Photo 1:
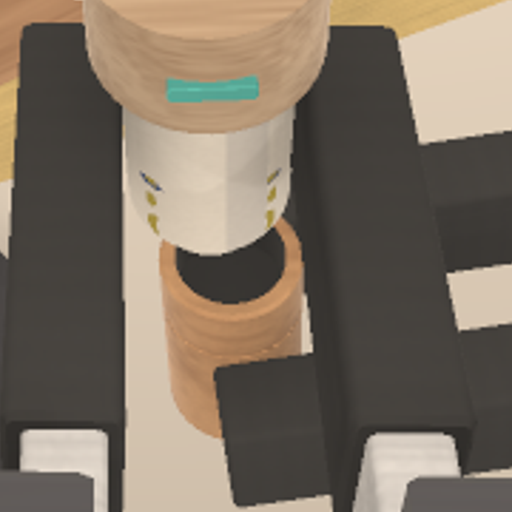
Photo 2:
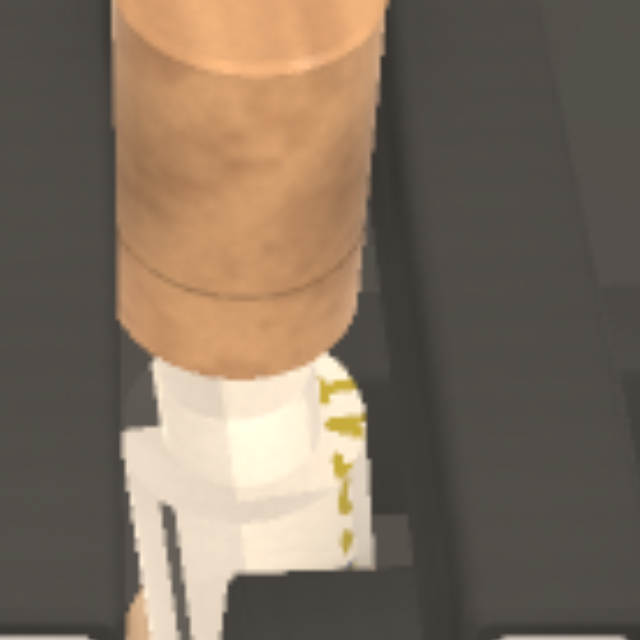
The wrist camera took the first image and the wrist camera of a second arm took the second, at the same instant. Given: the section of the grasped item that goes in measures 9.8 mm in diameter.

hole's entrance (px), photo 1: (230, 255)
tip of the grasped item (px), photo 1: (209, 211)
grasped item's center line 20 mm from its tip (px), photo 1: (207, 94)
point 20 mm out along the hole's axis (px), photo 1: (224, 129)
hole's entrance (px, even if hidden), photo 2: (232, 286)
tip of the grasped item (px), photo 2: (235, 359)
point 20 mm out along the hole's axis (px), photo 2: (220, 504)
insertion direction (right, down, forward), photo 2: [0.00, -0.80, -0.61]
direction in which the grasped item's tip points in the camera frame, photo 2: [-0.11, -0.80, -0.60]
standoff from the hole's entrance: 8.6 mm
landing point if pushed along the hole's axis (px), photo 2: (241, 261)
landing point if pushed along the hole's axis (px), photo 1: (212, 262)
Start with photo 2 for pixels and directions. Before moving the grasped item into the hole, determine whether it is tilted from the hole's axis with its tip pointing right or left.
left
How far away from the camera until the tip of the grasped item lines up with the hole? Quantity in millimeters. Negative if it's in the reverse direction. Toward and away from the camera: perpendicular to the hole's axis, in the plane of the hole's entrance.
-2.0
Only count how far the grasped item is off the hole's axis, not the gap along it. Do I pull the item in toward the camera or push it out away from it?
Pull it in toward the camera, 2.0 mm.
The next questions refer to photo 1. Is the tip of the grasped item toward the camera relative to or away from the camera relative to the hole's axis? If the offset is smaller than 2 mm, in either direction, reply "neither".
neither
